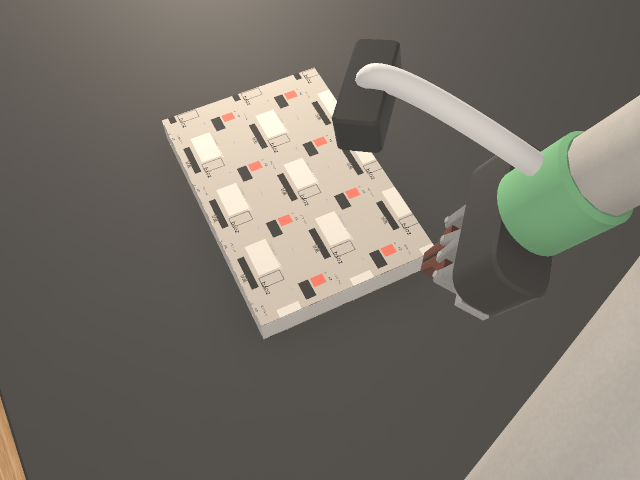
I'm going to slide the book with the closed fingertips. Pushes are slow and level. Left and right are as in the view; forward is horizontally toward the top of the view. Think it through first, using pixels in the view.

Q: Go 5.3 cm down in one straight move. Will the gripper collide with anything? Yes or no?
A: Path of the gripper's tip: (434, 268) to (424, 303)
Height above the table: 4.5 cm to -0.8 cm
After 4.1 cm, a finger hits the table at (436, 303).
Answer: Yes
